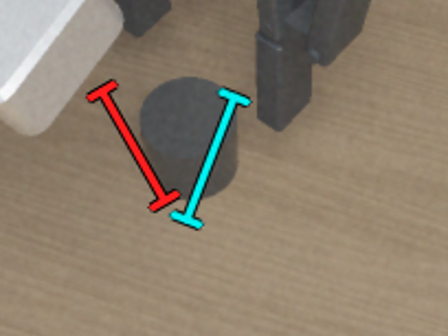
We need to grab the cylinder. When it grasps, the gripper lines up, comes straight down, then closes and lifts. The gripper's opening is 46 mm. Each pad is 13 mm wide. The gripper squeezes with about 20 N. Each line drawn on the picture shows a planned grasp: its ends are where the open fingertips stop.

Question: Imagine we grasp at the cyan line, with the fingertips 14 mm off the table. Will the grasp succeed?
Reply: Yes.
